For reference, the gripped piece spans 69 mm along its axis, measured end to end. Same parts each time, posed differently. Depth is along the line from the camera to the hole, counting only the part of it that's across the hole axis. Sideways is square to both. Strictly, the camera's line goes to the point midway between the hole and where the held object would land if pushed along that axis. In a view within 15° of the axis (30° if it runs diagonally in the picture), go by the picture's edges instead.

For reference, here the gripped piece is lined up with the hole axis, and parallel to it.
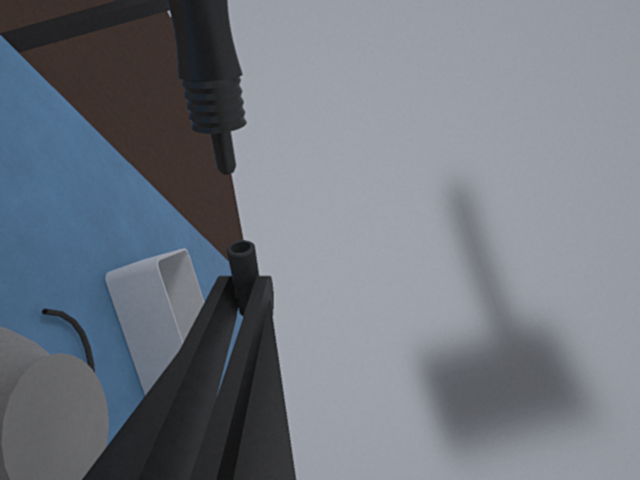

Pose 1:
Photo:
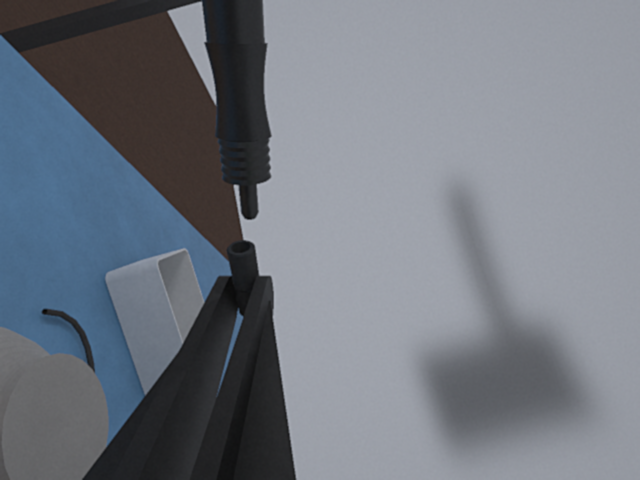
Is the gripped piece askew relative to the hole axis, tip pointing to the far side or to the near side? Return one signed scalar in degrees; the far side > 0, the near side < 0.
-4
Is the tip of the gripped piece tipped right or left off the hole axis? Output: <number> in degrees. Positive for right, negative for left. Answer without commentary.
-4
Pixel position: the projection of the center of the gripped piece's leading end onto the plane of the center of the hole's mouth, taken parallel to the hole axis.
(254, 242)

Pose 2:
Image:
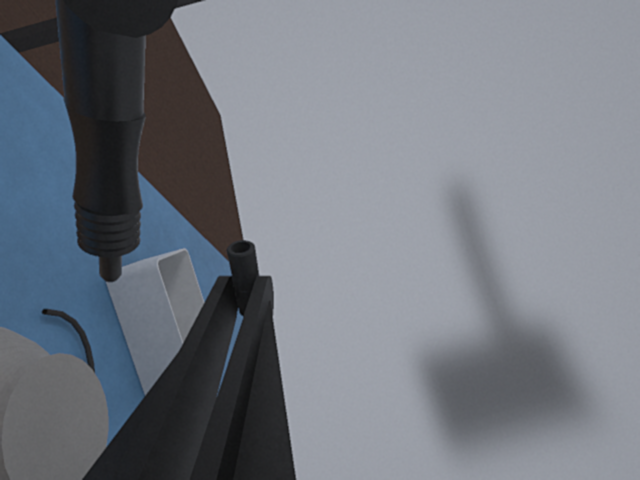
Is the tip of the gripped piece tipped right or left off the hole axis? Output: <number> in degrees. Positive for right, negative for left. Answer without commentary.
-16
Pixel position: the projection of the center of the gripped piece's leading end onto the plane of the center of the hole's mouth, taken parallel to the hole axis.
(114, 286)

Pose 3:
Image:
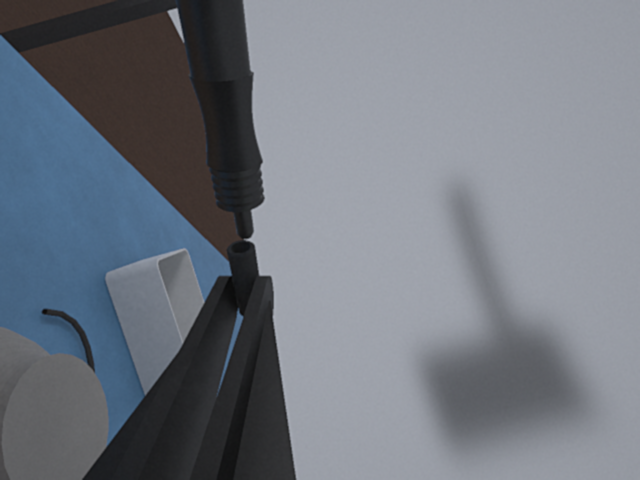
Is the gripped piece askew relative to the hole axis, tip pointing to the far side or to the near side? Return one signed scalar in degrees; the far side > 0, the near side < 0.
2
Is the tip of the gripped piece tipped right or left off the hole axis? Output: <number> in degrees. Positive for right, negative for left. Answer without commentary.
0
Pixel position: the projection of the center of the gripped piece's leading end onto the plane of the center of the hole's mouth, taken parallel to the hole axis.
(247, 245)
